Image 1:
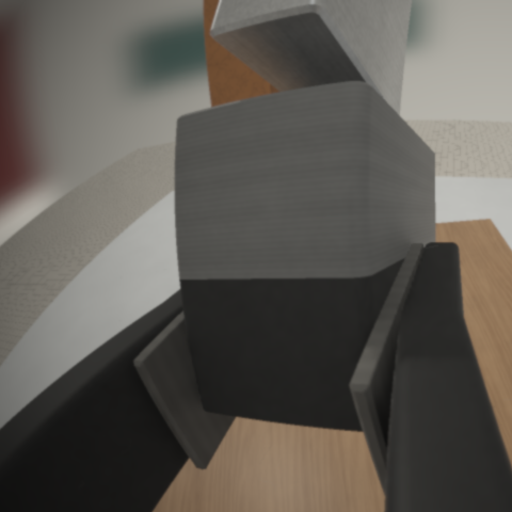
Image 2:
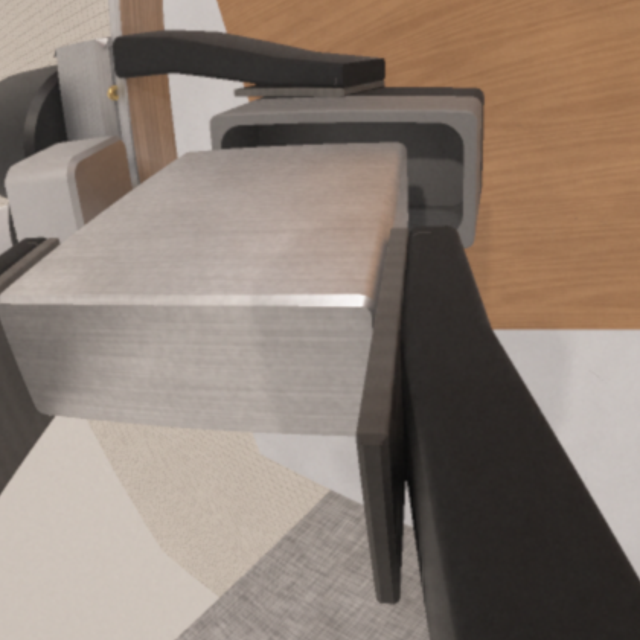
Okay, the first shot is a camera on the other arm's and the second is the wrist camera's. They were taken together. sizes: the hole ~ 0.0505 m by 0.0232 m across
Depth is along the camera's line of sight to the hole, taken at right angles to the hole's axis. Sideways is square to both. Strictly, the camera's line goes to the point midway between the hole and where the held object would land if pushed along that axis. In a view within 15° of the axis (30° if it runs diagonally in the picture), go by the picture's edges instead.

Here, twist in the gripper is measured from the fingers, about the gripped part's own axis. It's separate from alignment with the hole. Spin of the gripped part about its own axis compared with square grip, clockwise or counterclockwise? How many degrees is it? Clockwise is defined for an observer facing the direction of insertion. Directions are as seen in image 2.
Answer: 0°

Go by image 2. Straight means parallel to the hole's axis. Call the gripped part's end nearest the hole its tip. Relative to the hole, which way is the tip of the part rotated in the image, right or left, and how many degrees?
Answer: Left, 7 degrees

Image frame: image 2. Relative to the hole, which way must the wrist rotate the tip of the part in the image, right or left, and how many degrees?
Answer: Right, 7 degrees

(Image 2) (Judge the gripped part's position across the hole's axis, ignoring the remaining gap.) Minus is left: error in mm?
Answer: -6.9 mm

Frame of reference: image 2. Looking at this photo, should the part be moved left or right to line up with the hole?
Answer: It should be moved right.

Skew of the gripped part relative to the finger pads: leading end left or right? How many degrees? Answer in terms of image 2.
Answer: 0°

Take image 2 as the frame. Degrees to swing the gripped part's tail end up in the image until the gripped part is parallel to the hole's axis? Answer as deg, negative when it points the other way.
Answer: 1

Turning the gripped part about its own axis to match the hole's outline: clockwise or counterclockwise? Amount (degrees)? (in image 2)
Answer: 0°
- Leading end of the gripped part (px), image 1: (323, 88)
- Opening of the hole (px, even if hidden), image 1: (338, 135)
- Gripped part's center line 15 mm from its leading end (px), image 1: (336, 14)
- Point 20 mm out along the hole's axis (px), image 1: (344, 34)
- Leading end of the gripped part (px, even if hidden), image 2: (292, 187)
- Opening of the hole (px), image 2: (336, 179)
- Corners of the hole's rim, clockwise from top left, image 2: (218, 126), (464, 123), (462, 238), (231, 230)
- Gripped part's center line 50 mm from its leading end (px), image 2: (199, 322)
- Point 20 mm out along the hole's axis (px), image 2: (304, 211)
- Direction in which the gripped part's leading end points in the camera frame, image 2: [0.01, -0.47, 0.88]
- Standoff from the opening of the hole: 6.9 mm
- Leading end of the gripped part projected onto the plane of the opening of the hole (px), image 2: (304, 177)
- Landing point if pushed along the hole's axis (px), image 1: (321, 128)
